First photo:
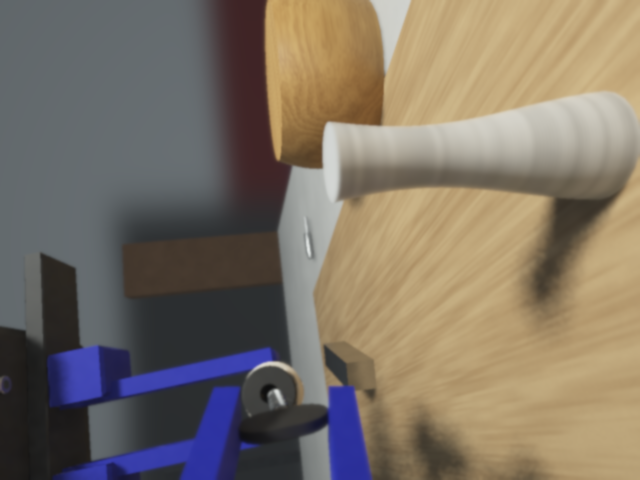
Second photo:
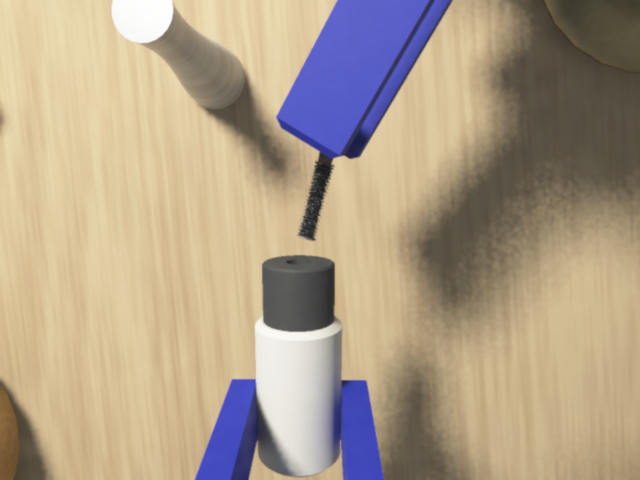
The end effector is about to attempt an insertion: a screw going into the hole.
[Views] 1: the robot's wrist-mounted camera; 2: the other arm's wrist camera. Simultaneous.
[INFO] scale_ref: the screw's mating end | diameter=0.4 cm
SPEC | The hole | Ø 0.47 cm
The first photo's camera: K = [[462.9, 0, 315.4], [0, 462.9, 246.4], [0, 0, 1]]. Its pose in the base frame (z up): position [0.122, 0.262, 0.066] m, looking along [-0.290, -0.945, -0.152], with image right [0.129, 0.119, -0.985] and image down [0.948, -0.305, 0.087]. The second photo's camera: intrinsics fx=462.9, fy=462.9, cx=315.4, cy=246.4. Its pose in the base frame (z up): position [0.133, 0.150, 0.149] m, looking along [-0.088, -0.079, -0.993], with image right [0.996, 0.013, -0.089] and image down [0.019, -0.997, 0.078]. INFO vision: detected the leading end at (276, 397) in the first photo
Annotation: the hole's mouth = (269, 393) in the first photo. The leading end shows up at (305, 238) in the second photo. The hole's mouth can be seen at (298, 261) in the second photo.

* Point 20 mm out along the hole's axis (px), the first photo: (261, 394)
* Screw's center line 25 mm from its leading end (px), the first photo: (286, 430)
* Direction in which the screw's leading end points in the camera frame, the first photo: [-0.16, 0.07, 0.98]
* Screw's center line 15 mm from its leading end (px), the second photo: (325, 161)
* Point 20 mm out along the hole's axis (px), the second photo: (298, 153)
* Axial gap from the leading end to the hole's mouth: 4 mm
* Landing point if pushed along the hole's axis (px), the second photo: (305, 259)
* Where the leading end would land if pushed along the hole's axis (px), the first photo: (277, 397)
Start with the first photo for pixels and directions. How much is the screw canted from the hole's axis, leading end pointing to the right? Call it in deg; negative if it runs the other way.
-8
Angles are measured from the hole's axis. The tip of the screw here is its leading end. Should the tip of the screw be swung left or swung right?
It should be swung right.
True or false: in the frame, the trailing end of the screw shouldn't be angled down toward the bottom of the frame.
True
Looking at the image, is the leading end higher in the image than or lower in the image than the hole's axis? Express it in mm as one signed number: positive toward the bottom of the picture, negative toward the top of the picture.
1
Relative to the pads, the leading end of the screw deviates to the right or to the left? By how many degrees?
Left, 8°
